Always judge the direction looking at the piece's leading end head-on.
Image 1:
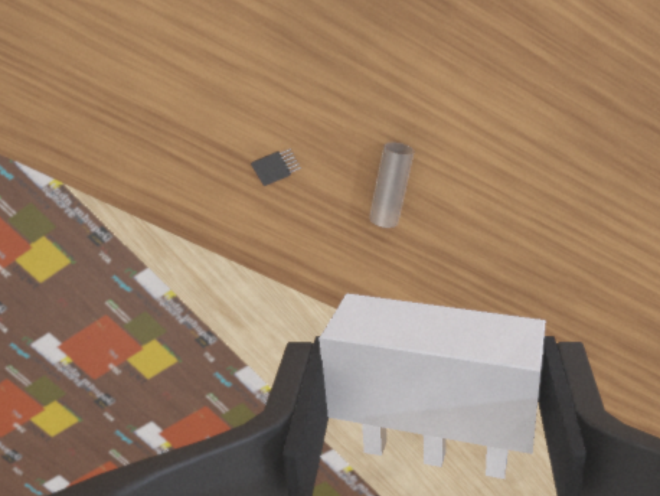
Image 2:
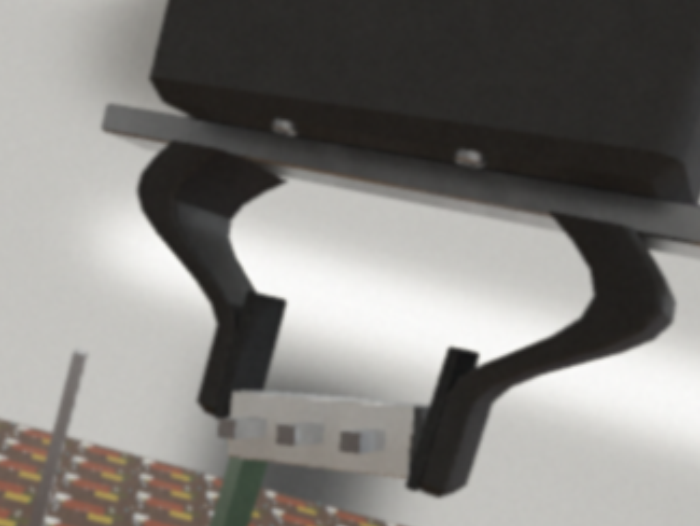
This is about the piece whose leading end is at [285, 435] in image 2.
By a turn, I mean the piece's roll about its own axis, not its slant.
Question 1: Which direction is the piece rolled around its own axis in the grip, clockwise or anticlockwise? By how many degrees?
Anticlockwise, 13°
